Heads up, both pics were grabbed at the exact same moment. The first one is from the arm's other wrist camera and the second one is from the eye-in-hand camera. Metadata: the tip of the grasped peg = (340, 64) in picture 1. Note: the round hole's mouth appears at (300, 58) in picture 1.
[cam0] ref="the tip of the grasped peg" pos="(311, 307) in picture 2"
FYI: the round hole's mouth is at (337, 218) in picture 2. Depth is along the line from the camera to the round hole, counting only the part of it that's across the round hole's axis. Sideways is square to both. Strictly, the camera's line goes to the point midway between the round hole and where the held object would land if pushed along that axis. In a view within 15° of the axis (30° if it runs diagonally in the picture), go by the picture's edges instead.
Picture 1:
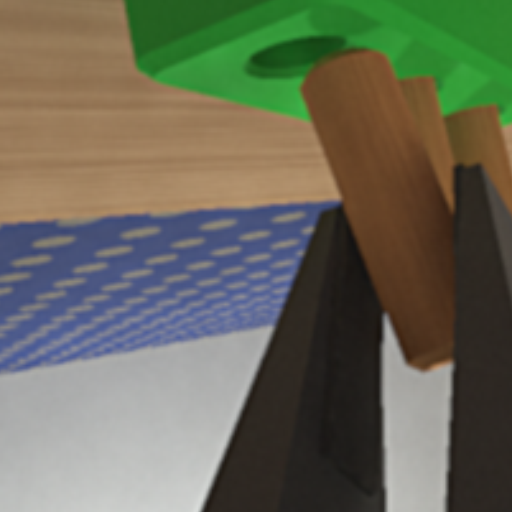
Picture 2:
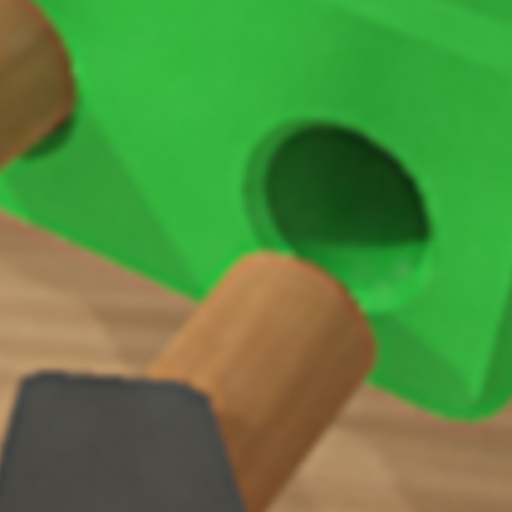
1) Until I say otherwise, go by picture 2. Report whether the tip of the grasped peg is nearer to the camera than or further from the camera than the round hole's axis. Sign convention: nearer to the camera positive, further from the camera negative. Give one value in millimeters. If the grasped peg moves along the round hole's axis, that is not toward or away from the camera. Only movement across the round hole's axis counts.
-4.2
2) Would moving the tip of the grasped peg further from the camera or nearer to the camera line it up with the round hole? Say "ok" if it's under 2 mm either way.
Nearer
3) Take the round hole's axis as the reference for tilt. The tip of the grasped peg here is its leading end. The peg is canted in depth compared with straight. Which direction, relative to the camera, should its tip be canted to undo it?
Away from the camera
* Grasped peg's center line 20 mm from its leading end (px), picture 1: (407, 233)
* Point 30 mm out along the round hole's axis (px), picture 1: (357, 323)
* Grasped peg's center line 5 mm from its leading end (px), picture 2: (267, 363)
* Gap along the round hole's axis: 2.5 mm
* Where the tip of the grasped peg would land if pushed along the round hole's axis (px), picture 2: (332, 285)
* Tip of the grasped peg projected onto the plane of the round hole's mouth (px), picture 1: (335, 42)
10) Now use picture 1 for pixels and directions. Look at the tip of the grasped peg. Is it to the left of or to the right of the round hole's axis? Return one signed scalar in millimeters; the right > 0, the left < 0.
4.1
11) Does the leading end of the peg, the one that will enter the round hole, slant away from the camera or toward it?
away
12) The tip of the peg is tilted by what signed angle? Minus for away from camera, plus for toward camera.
-4°
